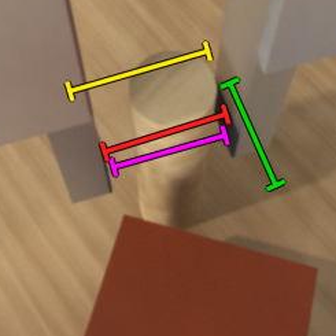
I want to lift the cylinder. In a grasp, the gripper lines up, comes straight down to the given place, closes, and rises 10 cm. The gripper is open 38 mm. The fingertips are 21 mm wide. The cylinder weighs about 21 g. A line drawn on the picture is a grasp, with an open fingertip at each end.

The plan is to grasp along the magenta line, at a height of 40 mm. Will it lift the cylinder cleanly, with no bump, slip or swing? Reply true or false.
true
